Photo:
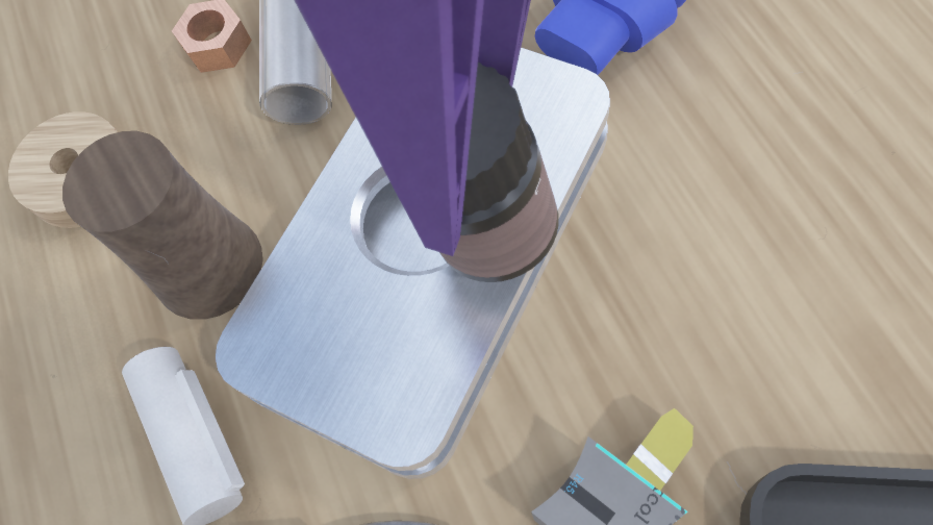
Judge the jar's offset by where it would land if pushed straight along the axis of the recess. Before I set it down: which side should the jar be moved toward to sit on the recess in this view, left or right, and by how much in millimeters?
Left, 18.3 millimeters

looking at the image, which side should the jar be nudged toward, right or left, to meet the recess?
left

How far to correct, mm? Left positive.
18.3 mm

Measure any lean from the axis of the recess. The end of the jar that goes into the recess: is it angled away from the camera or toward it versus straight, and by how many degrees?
Toward the camera, 4°

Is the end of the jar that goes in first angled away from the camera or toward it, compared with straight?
toward

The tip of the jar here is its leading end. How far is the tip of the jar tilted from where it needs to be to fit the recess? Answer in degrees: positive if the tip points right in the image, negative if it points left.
+7°

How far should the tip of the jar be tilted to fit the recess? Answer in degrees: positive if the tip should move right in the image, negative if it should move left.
-7°

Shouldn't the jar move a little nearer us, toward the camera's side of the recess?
No

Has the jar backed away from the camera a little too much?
No

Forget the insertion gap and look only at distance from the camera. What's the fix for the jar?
Move it away from the camera.
